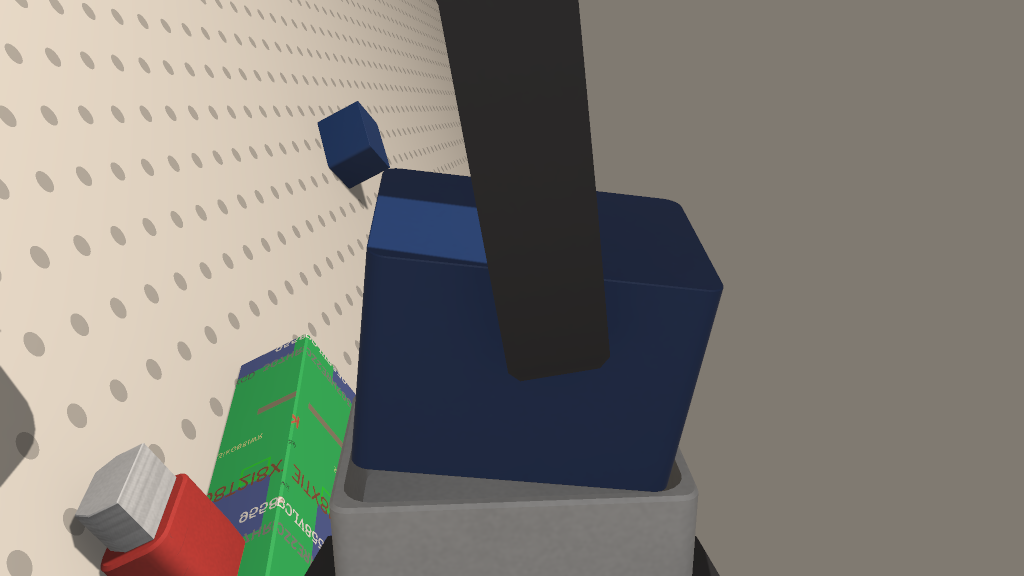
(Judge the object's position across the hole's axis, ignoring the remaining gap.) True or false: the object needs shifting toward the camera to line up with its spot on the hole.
False

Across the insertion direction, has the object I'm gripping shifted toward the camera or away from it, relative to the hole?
It has shifted toward the camera.

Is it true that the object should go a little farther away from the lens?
Yes

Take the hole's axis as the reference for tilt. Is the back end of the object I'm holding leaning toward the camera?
Yes.

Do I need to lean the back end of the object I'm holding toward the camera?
No.

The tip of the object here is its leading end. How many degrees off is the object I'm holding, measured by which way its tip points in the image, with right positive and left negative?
-8°

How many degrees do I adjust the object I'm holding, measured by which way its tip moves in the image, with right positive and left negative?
8°

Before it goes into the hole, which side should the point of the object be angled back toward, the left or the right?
It should be angled back toward the right.
